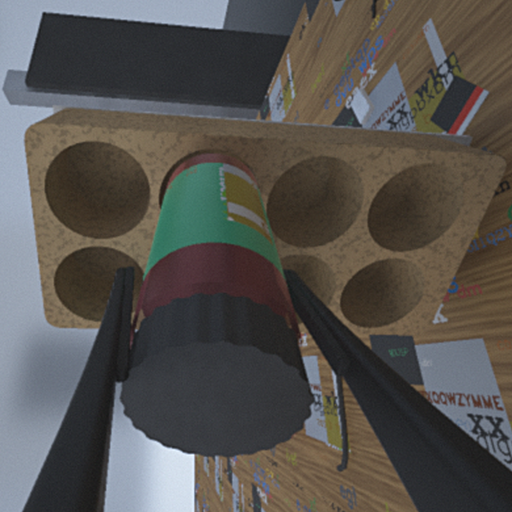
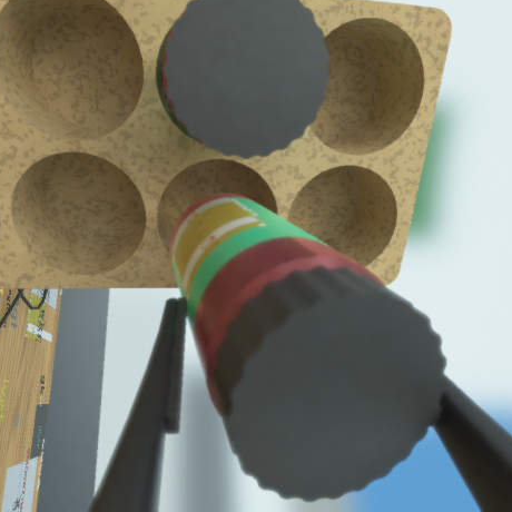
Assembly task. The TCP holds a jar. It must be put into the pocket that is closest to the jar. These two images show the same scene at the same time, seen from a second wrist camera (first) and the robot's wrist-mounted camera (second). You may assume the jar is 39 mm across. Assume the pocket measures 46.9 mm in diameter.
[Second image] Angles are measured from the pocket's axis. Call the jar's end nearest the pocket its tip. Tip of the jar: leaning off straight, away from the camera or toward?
Away
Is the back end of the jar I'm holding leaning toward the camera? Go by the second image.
Yes.
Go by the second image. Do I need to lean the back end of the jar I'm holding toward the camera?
No.
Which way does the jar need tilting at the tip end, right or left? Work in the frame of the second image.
Right
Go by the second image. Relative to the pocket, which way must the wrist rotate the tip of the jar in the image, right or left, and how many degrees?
Right, 8 degrees
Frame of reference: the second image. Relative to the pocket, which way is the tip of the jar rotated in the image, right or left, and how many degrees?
Left, 8 degrees
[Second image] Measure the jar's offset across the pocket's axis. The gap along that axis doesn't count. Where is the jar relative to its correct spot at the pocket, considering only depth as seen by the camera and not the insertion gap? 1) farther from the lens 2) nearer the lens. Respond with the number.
1
